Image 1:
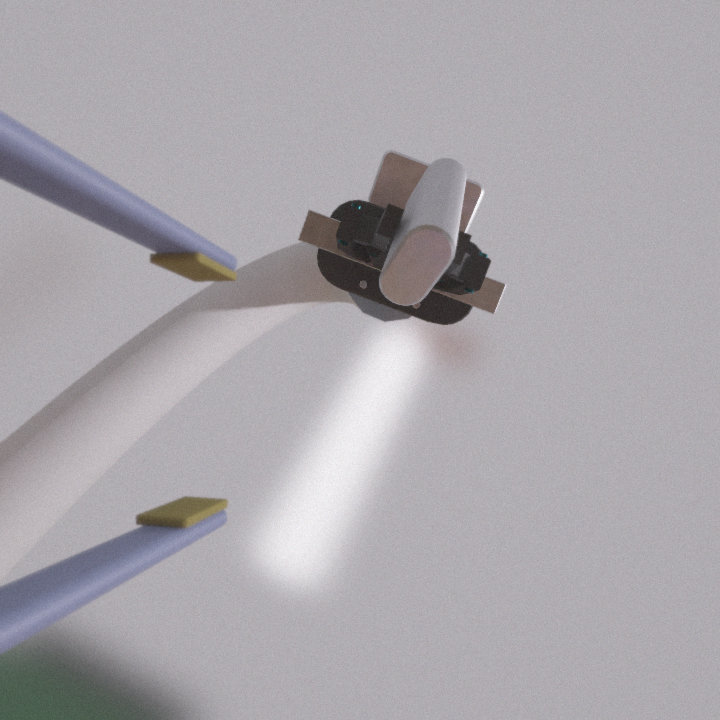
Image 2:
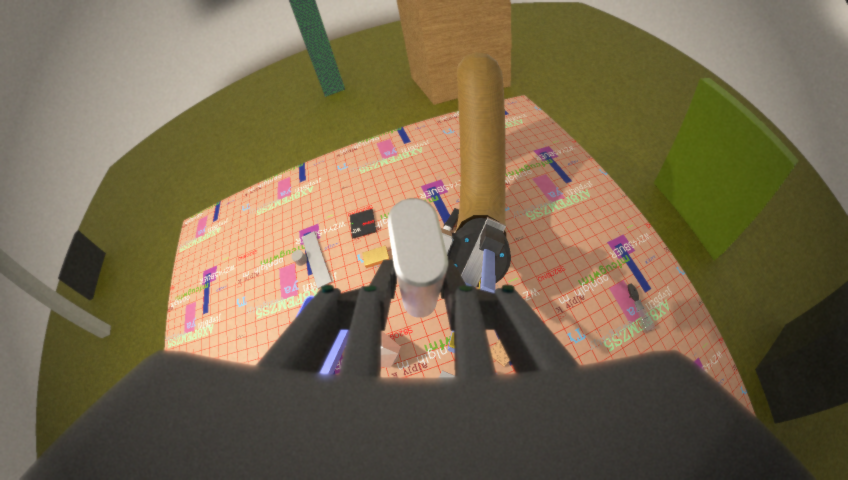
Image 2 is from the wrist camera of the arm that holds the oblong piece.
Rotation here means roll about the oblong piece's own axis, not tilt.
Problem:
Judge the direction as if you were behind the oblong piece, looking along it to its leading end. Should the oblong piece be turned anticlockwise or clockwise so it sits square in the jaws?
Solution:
Clockwise
